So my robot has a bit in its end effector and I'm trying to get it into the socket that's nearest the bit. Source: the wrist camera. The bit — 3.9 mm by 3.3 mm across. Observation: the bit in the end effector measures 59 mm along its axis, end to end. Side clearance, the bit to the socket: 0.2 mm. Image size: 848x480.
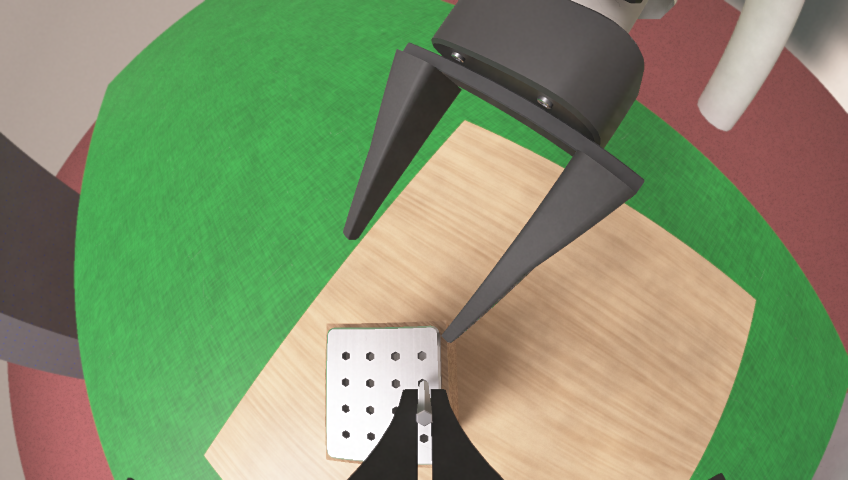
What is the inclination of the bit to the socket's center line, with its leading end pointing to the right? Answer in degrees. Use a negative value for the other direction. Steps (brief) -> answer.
Leading end at x=424, y=385
50 mm back along its center line: x=424, y=410
If it were straight, that would be at x=395, y=392
The difference has a component of 28.1 px to the right
At about 4.06 px/mm, that's 28.1 / 4.06 = 6.9 mm
Its back end leans asin(6.9 / 50) = 8° that way, so its leading end points to the left
Answer: -8
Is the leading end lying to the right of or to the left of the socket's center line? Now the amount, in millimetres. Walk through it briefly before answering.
Leading end at x=424, y=385, socket at x=422, y=383
Gap along the axis ≈ 3.4 mm
Pushed straight in, it lands at x=425, y=384
Its miss has a component of 2.9 px to the right
Scale that way ≈ 2.45 px/mm
Offset = 2.9 / 2.45 = 1.2 mm
Answer: 1.2 mm right
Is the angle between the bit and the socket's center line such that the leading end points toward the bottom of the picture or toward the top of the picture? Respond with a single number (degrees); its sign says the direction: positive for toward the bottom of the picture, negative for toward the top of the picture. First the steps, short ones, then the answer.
Leading end at x=424, y=385
50 mm back along its center line: x=424, y=410
If it were straight, that would be at x=395, y=392
The difference has a component of 17.3 px toward the bottom of the picture
At about 3.94 px/mm, that's 17.3 / 3.94 = 4.4 mm
Its back end leans asin(4.4 / 50) = 5° that way, so its leading end points toward the top of the picture
Answer: -5
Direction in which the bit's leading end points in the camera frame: [-0.01, 0.31, 0.95]
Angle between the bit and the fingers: 42°
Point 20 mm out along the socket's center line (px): x=414, y=385
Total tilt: 9°
